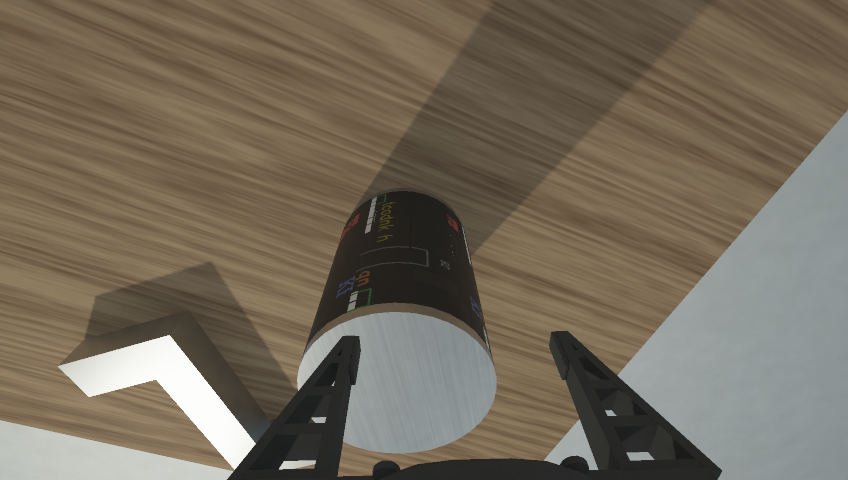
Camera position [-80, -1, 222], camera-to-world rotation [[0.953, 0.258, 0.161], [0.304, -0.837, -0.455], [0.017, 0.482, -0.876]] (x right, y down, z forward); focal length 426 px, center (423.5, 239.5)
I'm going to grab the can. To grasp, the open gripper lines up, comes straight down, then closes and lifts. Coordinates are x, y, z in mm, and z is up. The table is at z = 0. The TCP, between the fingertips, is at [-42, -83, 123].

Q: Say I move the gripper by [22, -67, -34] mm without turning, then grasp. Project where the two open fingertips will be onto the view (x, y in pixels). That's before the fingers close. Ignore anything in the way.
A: [381, 409] and [508, 406]

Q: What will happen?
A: A finger hits the can on the way in.

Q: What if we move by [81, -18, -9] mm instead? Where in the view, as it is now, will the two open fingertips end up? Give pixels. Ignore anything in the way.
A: [562, 408] and [716, 404]

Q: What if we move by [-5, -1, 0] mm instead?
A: [344, 342] and [534, 338]

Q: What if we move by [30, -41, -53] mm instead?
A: [414, 342] and [537, 339]
